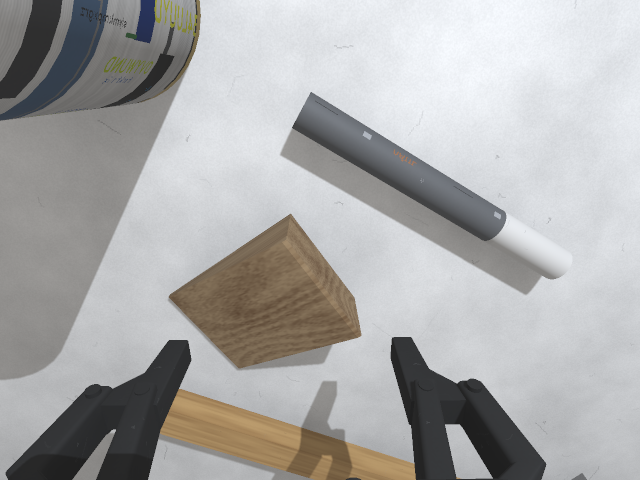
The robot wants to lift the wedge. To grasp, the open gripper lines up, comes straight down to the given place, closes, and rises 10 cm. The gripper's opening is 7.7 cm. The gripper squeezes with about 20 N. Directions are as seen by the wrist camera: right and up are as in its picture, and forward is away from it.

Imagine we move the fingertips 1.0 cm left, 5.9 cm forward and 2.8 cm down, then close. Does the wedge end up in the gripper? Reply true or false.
false

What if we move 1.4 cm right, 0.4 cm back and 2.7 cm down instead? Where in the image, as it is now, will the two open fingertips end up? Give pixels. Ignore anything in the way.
[225, 425] and [431, 421]

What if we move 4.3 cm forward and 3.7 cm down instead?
[219, 399] and [374, 396]

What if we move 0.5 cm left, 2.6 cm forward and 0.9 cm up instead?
[199, 314] and [369, 312]

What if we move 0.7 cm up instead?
[189, 331] and [391, 328]
